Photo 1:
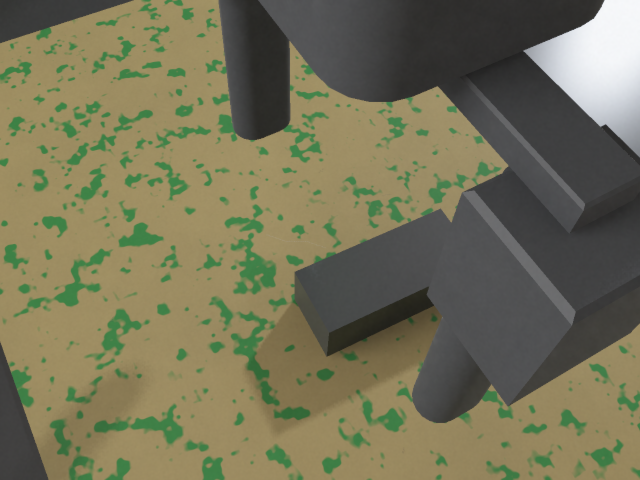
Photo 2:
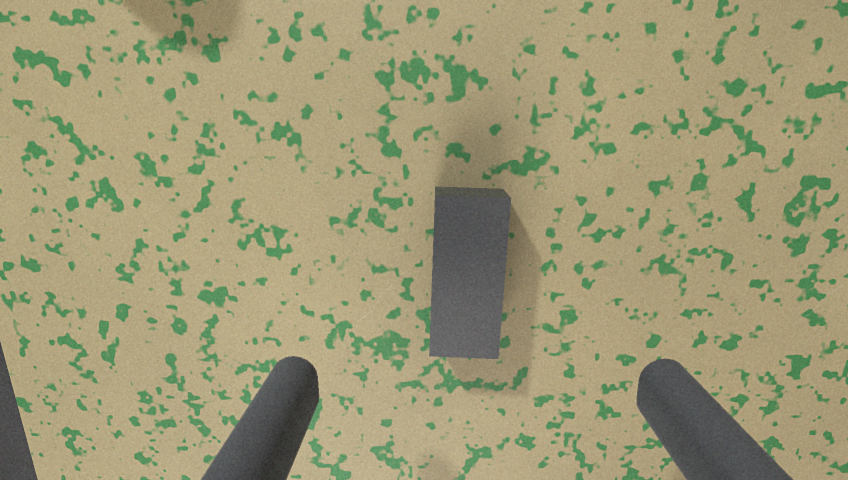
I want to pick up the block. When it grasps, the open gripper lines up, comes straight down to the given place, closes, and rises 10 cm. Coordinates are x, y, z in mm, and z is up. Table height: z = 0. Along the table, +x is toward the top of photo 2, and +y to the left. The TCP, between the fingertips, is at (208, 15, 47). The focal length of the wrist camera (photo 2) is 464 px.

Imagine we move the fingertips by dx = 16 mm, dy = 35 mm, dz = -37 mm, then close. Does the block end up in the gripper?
No.

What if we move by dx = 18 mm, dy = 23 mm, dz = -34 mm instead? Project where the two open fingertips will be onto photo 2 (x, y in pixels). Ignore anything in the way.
(273, 275) and (527, 276)

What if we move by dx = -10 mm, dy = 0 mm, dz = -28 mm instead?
(342, 362) and (595, 363)
